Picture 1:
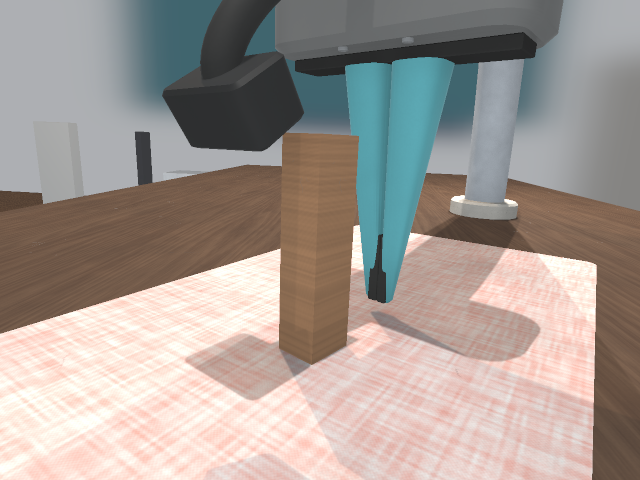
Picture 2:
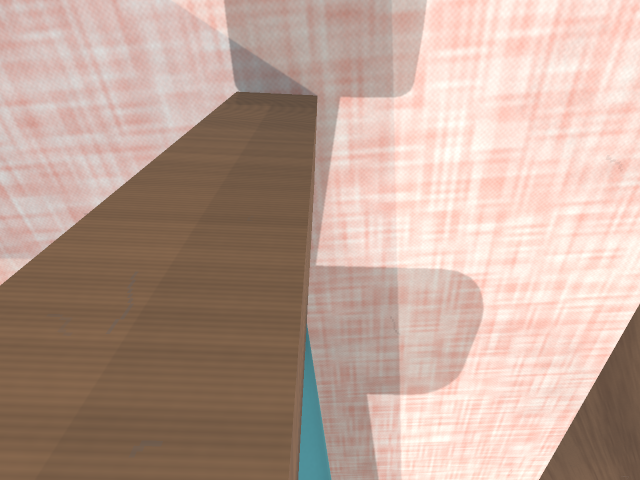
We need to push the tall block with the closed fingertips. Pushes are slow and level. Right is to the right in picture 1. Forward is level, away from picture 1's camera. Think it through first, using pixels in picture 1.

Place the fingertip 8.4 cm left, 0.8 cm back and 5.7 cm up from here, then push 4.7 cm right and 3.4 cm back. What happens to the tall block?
Center of mass: [317, 247]
Path: [224, 194] to [316, 209]
The push is 6.4 cm up, and the edge of the base is 1.0 cm past the center of mass.
Tipping takes table friction over about 0.2, and most tables have more.
Answer: It starts to tip over.
